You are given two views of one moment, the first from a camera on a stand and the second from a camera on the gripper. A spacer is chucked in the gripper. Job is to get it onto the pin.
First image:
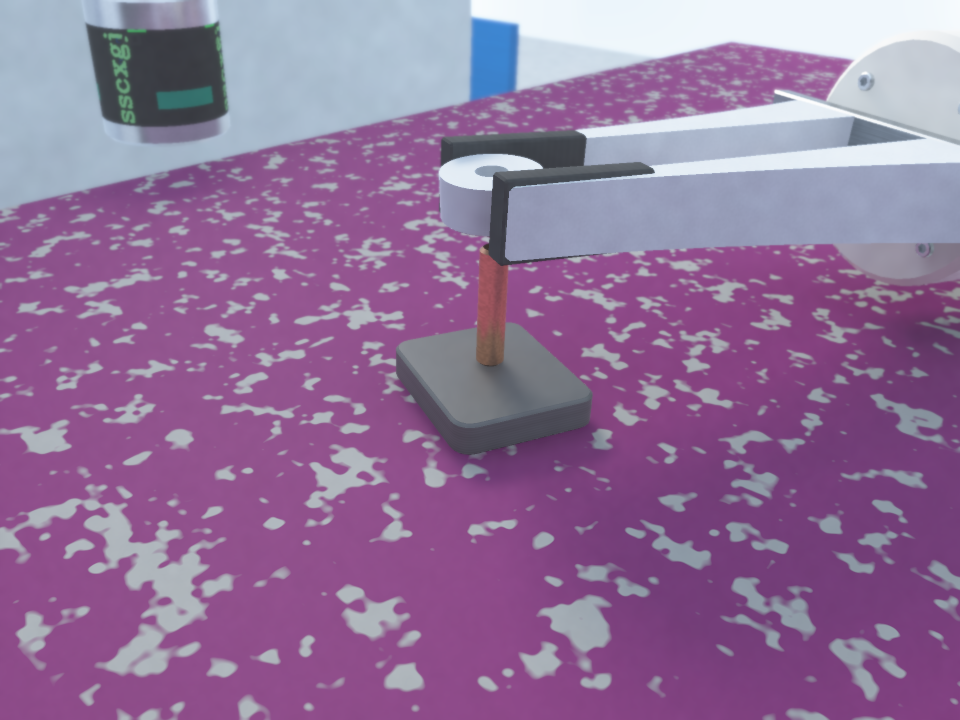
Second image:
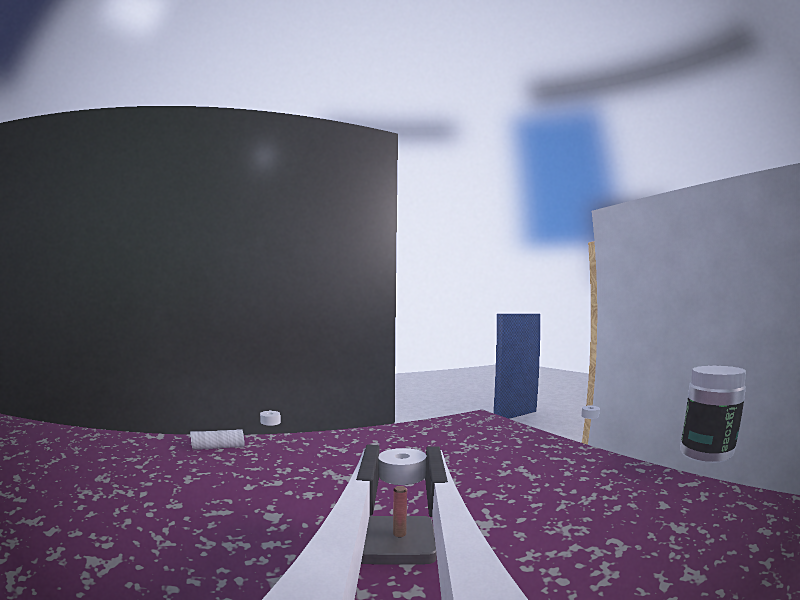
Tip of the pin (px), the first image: (494,247)
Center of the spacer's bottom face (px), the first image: (491,216)
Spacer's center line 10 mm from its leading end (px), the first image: (491,174)
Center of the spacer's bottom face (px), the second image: (402,475)
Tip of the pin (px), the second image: (400,488)
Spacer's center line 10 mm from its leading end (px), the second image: (402,457)
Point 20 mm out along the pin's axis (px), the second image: (400,452)
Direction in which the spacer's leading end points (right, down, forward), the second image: [0.02, 0.99, -0.10]
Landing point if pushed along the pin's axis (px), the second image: (402,487)
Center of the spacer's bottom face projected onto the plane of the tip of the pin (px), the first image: (490,245)

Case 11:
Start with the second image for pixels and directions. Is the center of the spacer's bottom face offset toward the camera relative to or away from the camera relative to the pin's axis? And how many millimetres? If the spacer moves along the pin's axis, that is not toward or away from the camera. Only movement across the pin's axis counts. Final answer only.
Away, 0.6 mm

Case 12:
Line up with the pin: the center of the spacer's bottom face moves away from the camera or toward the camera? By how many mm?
Toward, 0.6 mm

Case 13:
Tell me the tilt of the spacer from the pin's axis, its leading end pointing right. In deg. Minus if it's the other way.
1.6

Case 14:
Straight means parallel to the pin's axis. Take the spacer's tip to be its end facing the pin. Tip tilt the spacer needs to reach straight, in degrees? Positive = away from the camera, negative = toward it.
+3.4°

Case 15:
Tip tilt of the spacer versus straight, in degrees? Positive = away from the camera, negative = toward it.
-3.4°
